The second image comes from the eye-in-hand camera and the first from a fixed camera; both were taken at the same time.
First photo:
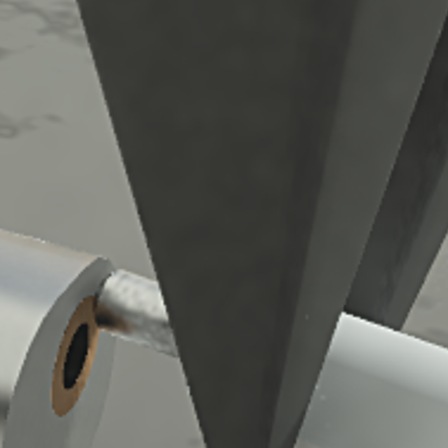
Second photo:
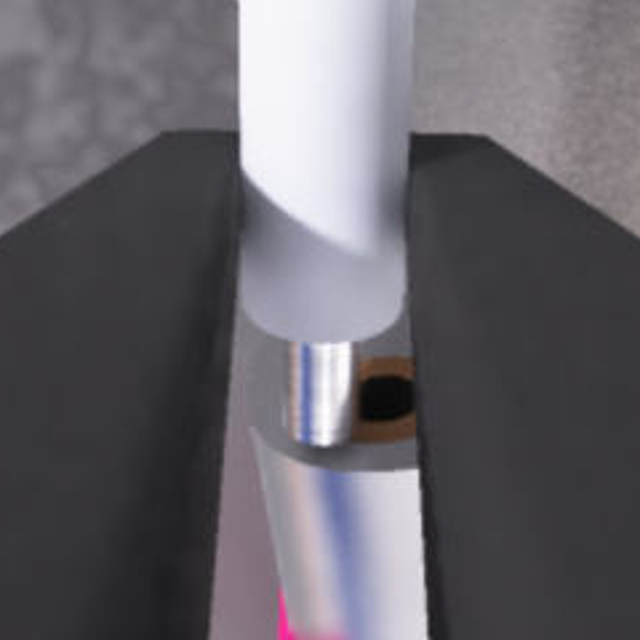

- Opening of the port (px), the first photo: (75, 356)
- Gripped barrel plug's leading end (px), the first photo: (103, 296)
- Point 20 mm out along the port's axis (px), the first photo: (301, 420)
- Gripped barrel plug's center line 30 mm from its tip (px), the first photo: (428, 415)
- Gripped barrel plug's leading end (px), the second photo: (321, 431)
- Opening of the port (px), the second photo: (382, 398)
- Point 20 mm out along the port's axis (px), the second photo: (347, 158)
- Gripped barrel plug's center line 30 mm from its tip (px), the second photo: (326, 44)
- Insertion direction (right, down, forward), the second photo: [0.15, 0.89, 0.42]
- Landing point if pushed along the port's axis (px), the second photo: (321, 435)
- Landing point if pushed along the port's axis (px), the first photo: (99, 295)
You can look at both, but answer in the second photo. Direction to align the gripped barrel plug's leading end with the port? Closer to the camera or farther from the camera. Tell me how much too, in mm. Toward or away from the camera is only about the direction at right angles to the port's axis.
Farther, 3 mm
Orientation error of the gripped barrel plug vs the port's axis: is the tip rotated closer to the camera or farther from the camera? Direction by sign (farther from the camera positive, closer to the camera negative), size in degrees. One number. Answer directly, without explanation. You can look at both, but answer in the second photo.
0.6
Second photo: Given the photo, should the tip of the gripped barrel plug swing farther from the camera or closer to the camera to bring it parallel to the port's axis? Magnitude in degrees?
Closer, 0.6°
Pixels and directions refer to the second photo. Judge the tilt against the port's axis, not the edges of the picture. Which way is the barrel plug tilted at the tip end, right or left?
Left
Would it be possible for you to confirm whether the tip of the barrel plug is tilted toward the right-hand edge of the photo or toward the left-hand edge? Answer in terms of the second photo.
It is tilted toward the left-hand edge.
